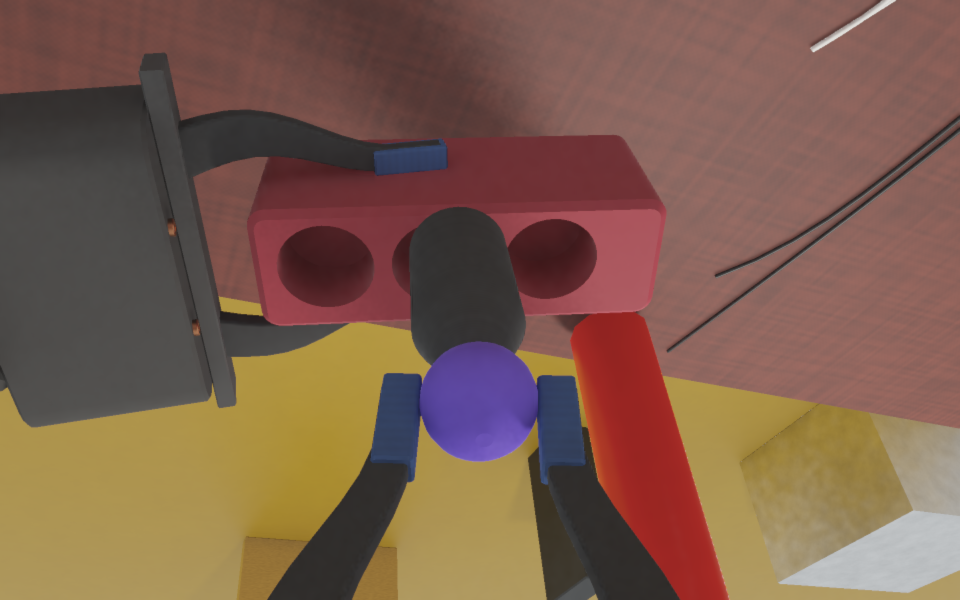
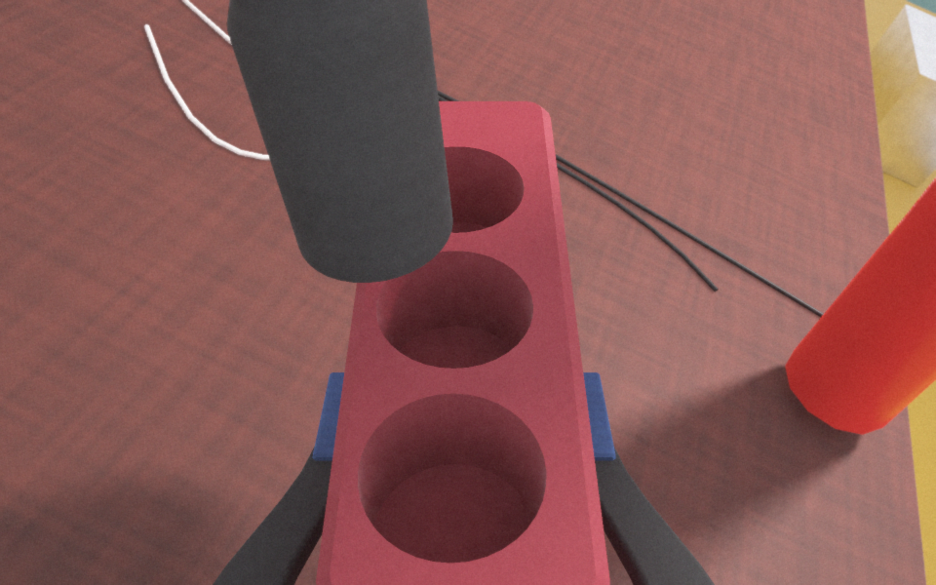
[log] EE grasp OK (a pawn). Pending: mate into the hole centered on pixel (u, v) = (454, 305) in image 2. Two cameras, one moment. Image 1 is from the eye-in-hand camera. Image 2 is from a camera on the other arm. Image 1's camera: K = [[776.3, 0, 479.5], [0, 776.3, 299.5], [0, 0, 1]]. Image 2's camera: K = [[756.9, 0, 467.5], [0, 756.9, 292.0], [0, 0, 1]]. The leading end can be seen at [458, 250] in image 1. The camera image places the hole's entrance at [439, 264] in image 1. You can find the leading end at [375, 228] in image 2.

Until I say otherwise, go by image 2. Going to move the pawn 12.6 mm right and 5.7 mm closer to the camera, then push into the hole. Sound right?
Not yet. Swing the pawn's tail end 4° right, pivoting on its leading end. Then make that move, and guide it straight in.
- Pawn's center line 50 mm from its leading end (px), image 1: [472, 357]
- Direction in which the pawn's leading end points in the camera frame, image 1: [-0.09, -0.51, 0.86]
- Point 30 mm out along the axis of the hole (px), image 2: [452, 170]
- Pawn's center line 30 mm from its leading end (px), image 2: [340, 67]
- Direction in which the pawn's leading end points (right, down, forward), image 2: [0.07, 0.68, 0.73]
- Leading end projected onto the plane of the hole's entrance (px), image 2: [382, 287]
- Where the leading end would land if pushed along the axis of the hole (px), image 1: [454, 224]
